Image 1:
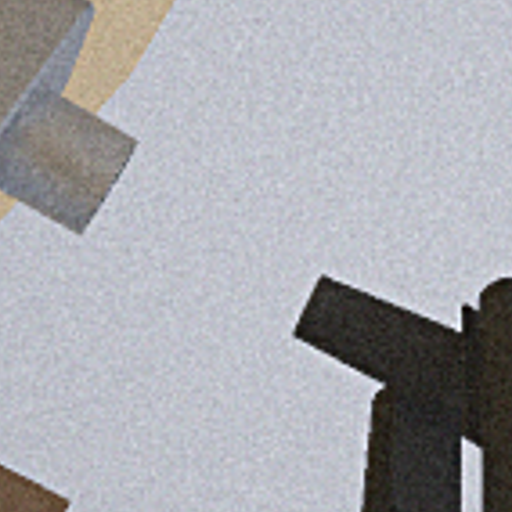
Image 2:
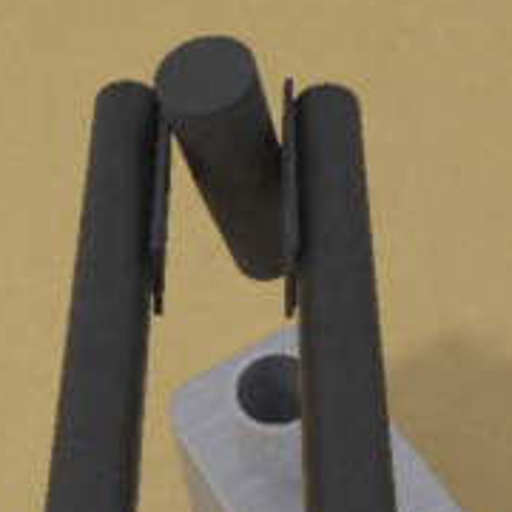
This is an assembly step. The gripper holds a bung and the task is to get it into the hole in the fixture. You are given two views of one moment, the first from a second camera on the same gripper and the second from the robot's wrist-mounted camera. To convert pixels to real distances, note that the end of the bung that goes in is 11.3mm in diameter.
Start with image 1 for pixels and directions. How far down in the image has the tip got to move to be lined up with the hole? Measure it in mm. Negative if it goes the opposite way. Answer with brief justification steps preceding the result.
Tip at [307, 305], hole at [109, 188]
Gap along the axis ≈ 30.4 mm
Pushed straight in, it lands at [109, 189]
Its miss has a component of 1.2 px down in the image
Scale that way ≈ 7.69 px/mm
Offset = 1.2 / 7.69 = 0.2 mm
Answer: -0.2

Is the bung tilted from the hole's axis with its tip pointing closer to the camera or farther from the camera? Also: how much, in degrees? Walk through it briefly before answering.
Tip at [307, 305]
20 mm back along its center line: [437, 366]
If it were straight, that would be at [429, 376]
The difference has a component of 3.4 px closer to the camera
At about 1.81 px/mm, that's 3.4 / 1.81 = 1.9 mm
Its back end leans asin(1.9 / 20) = 5° that way, so its tip points farther from the camera
Answer: 5 degrees farther

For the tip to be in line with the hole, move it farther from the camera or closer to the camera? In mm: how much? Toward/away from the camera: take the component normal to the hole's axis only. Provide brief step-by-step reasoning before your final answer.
Image 1: tip at [307, 305], hole at [109, 188]
Image 2: tip at [268, 251], hole at [276, 389]
Let g be the gap along the axis, d the offset away from image 1's camera, and s the offset downward in image 1
s ≈ 0.2 mm
In image 1 it looks 30.4 mm out along the axis: 1.0 g + 0.03 d = 30.4
In image 2 it looks 17.6 mm out along the axis: 0.53 g + 0.66 d - 0.53 s = 17.6
Solving: g = 30.3 mm, d = 2.5 mm
Answer: 2.5 mm closer
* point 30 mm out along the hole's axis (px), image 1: [307, 303]
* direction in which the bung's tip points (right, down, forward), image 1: [-0.89, -0.44, -0.13]
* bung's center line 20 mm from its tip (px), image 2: [234, 157]
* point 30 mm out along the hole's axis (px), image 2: [258, 264]
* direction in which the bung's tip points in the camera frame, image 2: [0.23, 0.67, 0.71]
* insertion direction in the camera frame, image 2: [0.11, 0.70, 0.70]
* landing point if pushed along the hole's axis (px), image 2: [285, 378]

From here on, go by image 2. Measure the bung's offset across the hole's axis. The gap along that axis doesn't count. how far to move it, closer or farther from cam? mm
closer, 1.6 mm

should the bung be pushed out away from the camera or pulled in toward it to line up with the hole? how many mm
pulled in toward the camera, 1.6 mm

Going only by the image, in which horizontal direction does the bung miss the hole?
Rightward

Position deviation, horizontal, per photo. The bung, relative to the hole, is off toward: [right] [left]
Right
